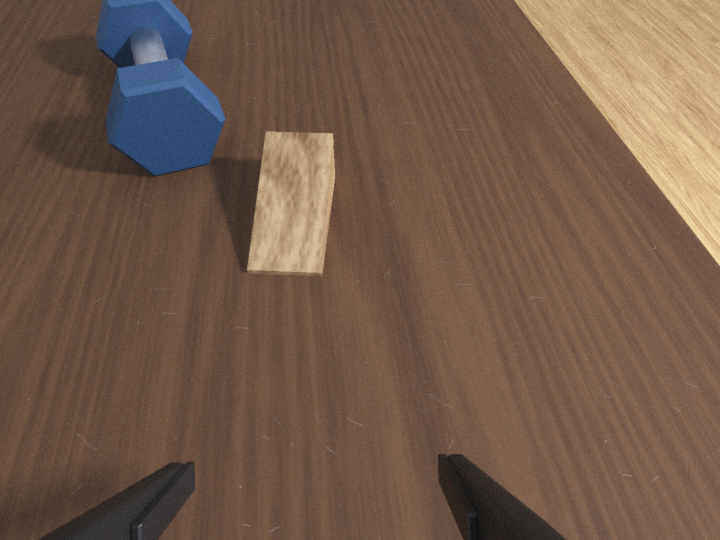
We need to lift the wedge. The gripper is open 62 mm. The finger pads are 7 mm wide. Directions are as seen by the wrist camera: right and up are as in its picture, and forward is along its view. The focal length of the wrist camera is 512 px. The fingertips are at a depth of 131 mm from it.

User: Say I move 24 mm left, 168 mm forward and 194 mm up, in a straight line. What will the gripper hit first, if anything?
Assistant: Nothing

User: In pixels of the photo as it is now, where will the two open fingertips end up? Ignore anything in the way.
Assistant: [246, 26] and [353, 25]

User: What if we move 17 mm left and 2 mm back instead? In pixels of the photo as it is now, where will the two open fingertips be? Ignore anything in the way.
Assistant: [126, 478] and [372, 470]

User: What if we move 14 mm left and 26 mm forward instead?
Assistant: [177, 441] and [380, 435]
